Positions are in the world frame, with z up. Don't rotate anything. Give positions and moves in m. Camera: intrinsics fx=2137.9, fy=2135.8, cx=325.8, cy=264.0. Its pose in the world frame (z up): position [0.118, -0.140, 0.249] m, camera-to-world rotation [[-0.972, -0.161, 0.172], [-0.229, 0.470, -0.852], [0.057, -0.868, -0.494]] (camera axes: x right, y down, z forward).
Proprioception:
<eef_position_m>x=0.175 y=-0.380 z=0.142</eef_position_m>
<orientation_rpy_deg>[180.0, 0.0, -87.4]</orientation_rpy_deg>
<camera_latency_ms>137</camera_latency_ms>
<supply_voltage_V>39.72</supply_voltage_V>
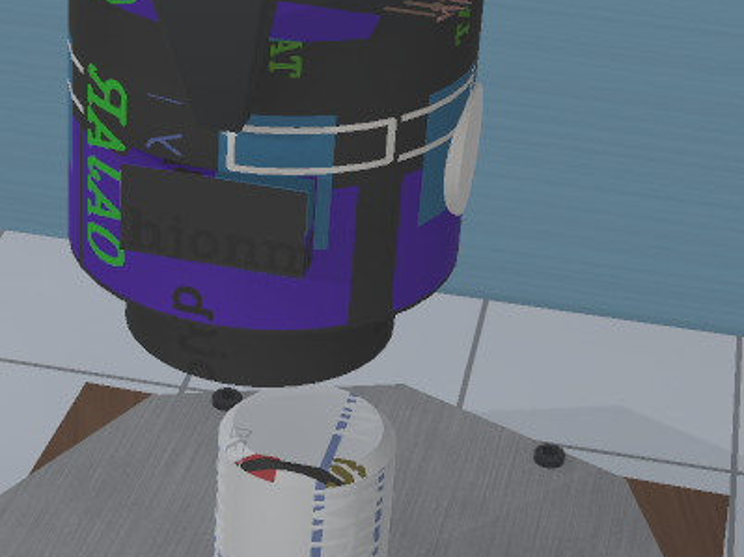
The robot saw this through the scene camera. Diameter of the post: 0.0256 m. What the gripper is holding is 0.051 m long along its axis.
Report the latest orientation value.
[180.0, 0.0, -87.4]
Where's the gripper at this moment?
x=0.175 y=-0.380 z=0.142
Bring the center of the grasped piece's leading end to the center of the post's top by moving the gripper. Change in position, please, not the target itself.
x=-0.006 y=-0.009 z=-0.022
